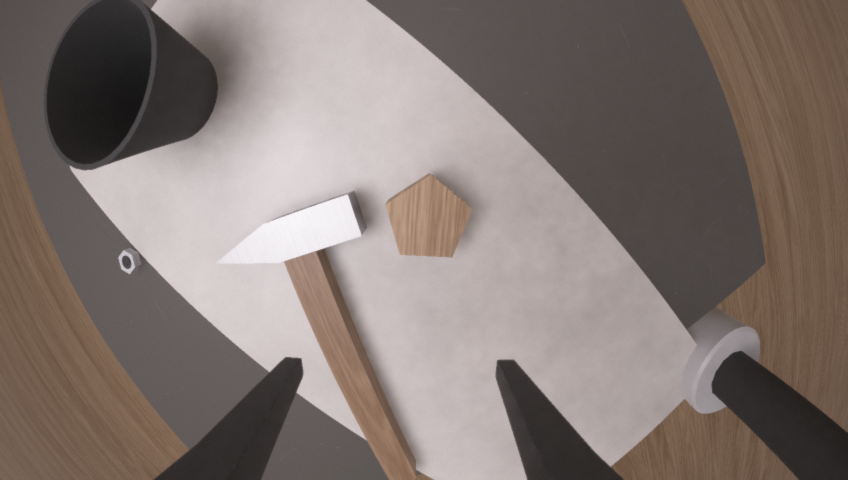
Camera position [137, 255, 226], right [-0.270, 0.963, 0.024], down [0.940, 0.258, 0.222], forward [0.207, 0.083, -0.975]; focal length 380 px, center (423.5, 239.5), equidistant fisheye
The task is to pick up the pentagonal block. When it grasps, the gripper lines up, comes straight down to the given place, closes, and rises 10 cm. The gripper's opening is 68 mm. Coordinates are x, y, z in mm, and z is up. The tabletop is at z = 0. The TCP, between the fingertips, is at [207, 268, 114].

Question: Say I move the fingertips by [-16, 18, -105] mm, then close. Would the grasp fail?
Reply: Yes

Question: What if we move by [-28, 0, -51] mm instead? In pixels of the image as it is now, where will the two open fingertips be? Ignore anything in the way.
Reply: [342, 256] and [493, 256]

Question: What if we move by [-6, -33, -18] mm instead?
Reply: [239, 305] and [408, 311]
